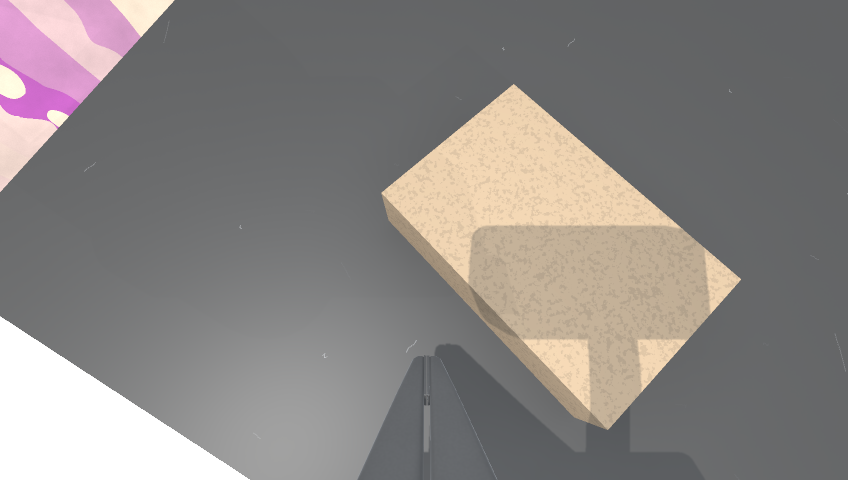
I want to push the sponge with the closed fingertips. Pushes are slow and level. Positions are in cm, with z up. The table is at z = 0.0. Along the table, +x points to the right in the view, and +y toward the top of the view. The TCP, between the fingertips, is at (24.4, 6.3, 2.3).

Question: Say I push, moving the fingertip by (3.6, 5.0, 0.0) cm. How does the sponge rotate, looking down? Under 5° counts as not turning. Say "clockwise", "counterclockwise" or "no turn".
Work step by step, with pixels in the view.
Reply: The push goes from (426, 360) to (524, 218).
In the view, it goes mostly up.
The center of mass is at (542, 246). Projected to the push's height, it's at (549, 240).
The push's line passes left of the center of mass.
Pushing up, left of the center of mass, turns it clockwise.
Answer: clockwise
